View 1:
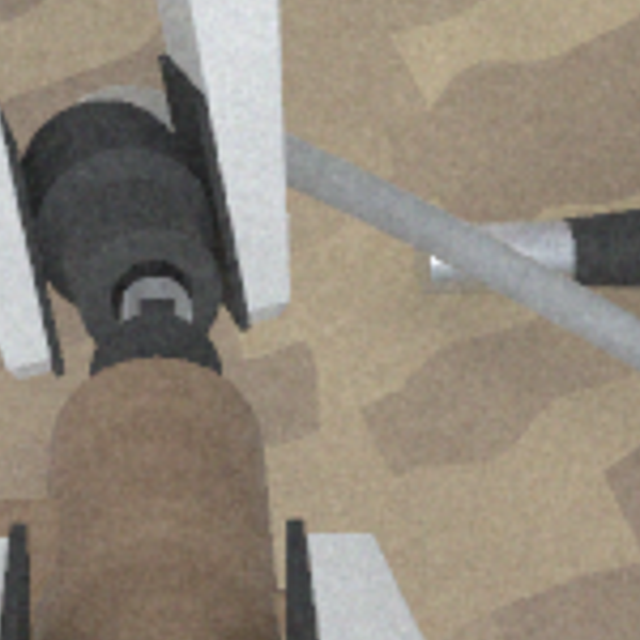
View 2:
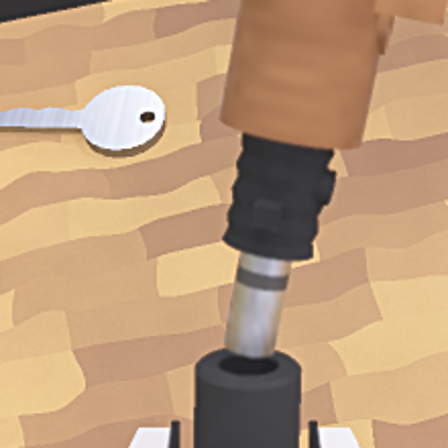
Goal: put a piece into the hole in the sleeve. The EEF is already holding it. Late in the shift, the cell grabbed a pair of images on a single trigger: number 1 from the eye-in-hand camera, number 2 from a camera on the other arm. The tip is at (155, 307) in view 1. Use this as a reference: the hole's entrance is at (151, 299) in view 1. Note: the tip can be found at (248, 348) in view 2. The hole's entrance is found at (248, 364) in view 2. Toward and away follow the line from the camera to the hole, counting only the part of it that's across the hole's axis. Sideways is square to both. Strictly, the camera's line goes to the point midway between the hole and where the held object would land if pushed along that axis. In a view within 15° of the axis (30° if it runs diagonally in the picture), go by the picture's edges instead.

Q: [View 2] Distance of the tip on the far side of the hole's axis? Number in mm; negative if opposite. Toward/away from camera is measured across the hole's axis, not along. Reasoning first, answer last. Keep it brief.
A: View 2: tip at (248, 348), hole at (248, 364)
View 1: tip at (155, 307), hole at (151, 299)
Let g be the gap along the axis, d the offset away from view 2's camera, and s the offset to the right in view 2
s ≈ 0.0 mm
In view 2 it looks 1.3 mm out along the axis: 0.93 g + 0.37 d = 1.3
In view 1 it looks 0.5 mm out along the axis: 0.41 g + 0.89 d - 0.18 s = 0.5
Solving: g = 1.4 mm, d = -0.1 mm
Answer: -0.1
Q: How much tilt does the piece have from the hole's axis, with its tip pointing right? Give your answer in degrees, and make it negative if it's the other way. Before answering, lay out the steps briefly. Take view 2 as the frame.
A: Tip at (248, 348)
20 mm back along its center line: (293, 114)
If it were straight, that would be at (253, 111)
The difference has a component of 40.5 px right
At about 12.55 px/mm, that's 40.5 / 12.55 = 3.2 mm
Its tail end leans asin(3.2 / 20) = 9° that way, so its tip points left
Answer: -9
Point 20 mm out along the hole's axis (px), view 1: (210, 438)
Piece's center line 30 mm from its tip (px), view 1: (157, 565)
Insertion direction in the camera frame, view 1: [-0.17, -0.28, 0.94]
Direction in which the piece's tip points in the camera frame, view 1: [-0.01, -0.33, 0.94]
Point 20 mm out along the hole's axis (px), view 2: (252, 129)
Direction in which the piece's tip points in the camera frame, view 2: [-0.18, 0.96, 0.22]
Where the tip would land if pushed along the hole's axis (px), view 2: (248, 364)
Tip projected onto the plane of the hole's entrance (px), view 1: (151, 298)
